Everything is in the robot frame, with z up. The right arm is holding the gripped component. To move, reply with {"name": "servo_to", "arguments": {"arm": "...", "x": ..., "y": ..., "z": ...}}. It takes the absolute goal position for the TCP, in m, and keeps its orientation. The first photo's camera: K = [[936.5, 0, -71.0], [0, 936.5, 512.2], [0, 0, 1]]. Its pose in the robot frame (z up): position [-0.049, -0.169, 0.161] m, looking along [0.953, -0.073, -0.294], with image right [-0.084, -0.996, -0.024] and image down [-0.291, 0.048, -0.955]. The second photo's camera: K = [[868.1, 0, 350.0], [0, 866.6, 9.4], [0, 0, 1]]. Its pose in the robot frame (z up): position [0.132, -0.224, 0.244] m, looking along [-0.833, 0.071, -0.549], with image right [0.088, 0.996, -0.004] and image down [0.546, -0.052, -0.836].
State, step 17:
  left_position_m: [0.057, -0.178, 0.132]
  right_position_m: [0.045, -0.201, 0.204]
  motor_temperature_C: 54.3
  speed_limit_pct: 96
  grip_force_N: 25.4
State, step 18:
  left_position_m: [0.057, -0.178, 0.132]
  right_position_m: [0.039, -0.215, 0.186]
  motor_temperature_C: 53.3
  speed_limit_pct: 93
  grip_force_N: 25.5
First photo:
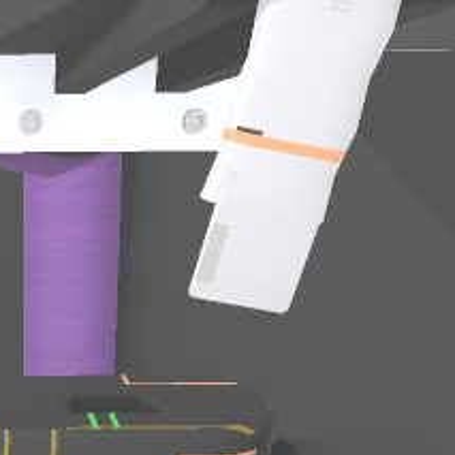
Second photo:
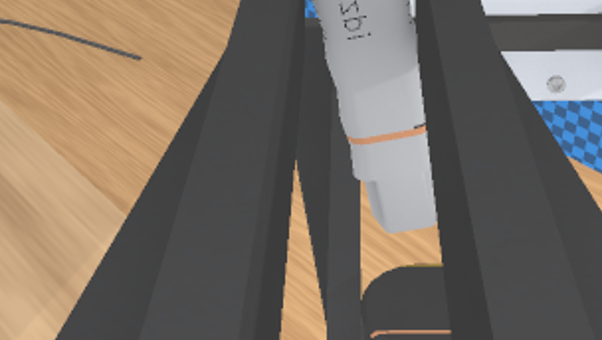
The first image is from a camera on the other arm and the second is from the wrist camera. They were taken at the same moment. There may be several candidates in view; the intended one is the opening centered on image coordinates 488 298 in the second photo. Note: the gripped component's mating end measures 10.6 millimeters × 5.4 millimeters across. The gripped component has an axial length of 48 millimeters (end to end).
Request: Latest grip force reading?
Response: 25.5 N

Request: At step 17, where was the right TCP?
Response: [0.045, -0.201, 0.204]

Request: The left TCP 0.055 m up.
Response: {"name": "servo_to", "arguments": {"arm": "left", "x": 0.057, "y": -0.178, "z": 0.187}}

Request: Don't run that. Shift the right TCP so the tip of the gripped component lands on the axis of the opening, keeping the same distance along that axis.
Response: {"name": "servo_to", "arguments": {"arm": "right", "x": 0.042, "y": -0.204, "z": 0.187}}
